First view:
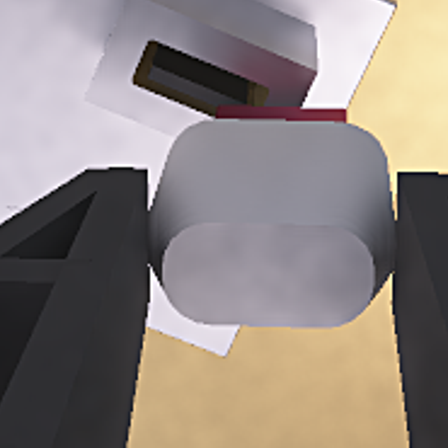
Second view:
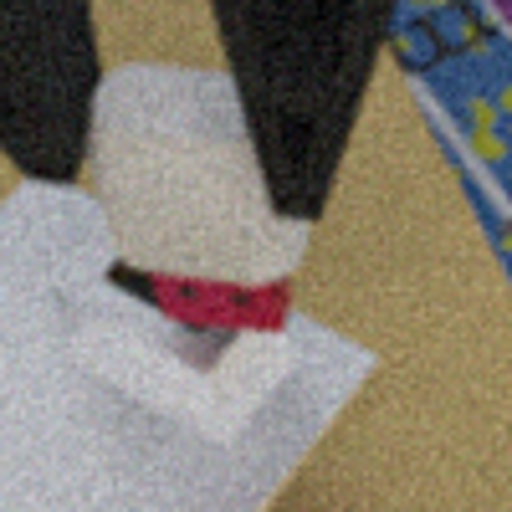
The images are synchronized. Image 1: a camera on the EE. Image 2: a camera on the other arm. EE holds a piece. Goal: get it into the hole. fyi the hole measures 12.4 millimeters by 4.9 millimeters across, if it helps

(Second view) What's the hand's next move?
Tilt the piece's rear end 3° towards the camera, pivoting on its tip. Twist it 23° clockwise, as seen from its rear end. Shift the piece 5.5 mm left and 6.2 mm away from the camera. Then push it straight in.

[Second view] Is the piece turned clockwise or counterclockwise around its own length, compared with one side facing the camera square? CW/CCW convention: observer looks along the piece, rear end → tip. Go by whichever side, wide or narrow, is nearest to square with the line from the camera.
Clockwise

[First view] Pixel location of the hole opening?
(200, 86)

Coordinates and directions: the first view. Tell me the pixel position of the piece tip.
(281, 129)

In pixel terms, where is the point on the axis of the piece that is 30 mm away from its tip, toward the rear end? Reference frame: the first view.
(269, 259)

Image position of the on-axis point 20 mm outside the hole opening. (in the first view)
(185, 168)

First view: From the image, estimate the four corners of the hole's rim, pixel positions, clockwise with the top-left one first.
(149, 37), (271, 88), (250, 133), (129, 83)

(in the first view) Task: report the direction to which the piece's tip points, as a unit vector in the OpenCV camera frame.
[0.03, -0.28, 0.96]

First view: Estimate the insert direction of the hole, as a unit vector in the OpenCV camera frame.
[0.01, -0.32, 0.95]

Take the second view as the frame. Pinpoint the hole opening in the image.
(164, 288)

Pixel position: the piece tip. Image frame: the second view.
(229, 310)

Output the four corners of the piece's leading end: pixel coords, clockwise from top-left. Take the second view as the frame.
(175, 284), (294, 299), (283, 336), (163, 321)

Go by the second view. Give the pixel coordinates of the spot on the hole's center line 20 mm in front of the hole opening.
(132, 176)

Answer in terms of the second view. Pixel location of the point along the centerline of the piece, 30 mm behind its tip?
(181, 121)

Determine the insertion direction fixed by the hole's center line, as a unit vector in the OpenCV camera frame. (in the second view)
[0.00, 0.54, 0.84]

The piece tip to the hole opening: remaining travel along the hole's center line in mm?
2.9 mm

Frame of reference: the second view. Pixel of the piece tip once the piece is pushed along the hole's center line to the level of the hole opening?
(232, 325)

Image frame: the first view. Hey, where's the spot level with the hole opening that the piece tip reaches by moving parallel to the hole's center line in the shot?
(282, 118)

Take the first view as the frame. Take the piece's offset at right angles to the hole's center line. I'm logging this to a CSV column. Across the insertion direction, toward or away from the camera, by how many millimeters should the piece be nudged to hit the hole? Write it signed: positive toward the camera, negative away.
2.4

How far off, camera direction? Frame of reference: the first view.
2.4 mm too far from the camera.

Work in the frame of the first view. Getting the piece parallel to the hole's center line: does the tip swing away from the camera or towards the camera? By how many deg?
Towards, 3°
